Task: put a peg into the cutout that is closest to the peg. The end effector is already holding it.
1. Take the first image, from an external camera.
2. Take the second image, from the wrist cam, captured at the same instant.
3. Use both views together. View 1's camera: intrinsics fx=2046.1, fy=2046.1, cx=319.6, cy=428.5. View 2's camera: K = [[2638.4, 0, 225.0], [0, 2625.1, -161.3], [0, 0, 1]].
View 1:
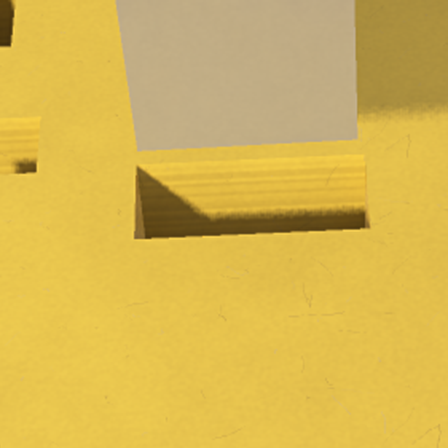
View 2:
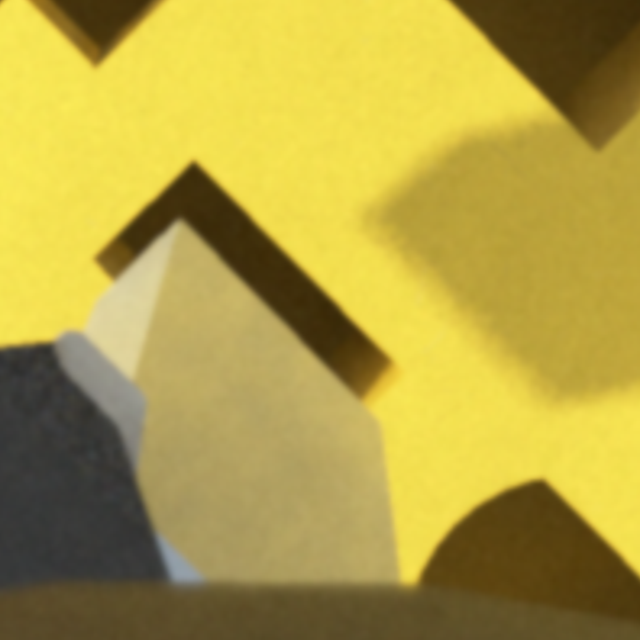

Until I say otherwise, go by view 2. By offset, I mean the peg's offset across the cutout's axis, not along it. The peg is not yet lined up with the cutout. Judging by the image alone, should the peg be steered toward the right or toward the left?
Toward the right
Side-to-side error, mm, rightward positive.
-2 mm
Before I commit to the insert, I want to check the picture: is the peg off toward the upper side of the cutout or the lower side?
It's off toward the lower side in the picture.
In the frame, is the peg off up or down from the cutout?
down
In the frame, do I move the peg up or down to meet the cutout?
up
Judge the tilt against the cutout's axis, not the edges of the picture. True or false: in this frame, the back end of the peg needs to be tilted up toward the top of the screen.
True
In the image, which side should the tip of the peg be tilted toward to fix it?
Left
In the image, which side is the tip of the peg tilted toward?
Right
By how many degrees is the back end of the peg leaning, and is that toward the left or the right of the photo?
4°, toward the left.
